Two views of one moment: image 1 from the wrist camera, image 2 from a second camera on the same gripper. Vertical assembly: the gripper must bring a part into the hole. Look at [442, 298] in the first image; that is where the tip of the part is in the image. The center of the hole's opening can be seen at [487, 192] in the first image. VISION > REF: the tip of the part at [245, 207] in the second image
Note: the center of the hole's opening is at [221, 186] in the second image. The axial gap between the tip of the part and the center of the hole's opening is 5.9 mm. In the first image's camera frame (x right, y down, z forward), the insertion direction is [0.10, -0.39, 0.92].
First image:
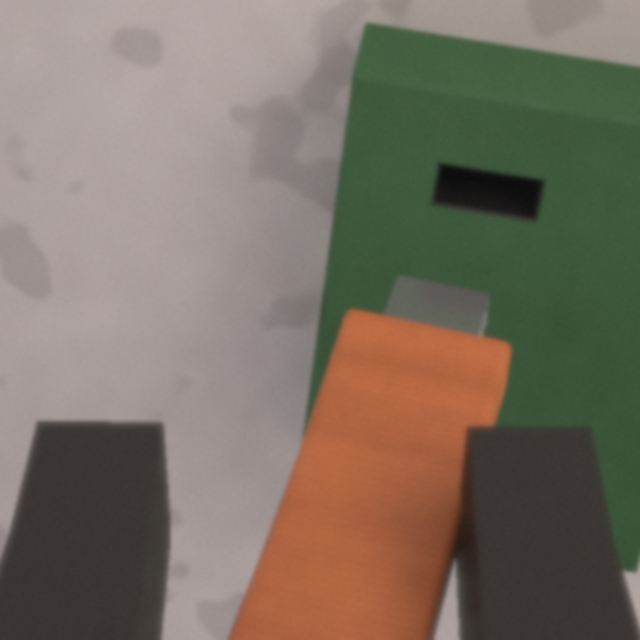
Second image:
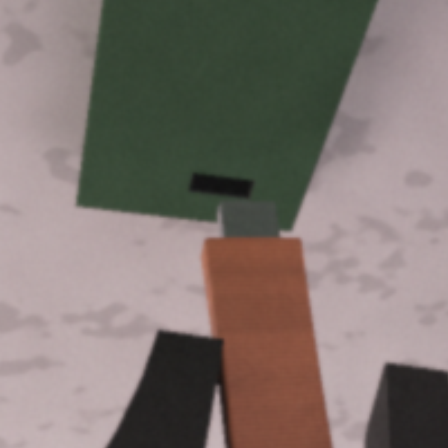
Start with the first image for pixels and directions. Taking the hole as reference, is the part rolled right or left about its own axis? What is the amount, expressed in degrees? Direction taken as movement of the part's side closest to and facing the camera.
2° left
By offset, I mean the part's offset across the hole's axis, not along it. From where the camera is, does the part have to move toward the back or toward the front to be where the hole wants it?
front
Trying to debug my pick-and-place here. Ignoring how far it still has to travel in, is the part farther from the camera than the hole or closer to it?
Farther
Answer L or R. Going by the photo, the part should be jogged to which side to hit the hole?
R
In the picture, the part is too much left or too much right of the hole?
Too much left
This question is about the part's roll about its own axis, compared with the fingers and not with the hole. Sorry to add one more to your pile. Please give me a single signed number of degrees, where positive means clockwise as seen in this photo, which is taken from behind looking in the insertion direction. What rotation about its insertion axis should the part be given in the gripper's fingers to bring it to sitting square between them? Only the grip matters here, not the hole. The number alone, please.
-3
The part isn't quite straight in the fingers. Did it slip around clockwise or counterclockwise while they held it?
It slipped around clockwise, 3 degrees.
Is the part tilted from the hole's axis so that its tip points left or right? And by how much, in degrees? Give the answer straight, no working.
7° right
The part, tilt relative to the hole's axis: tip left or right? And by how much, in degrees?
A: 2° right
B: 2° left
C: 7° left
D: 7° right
D
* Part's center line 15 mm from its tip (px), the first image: [388, 467]
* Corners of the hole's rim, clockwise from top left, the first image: [440, 164], [542, 181], [535, 220], [433, 203]
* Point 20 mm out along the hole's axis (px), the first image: [470, 403]
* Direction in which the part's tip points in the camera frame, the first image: [0.22, -0.38, 0.90]
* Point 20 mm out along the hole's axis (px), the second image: [215, 349]
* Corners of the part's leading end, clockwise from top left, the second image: [219, 200], [274, 200], [271, 213], [216, 213]
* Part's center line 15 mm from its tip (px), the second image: [263, 335]
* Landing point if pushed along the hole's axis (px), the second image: [246, 163]
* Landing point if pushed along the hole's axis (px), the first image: [448, 242]
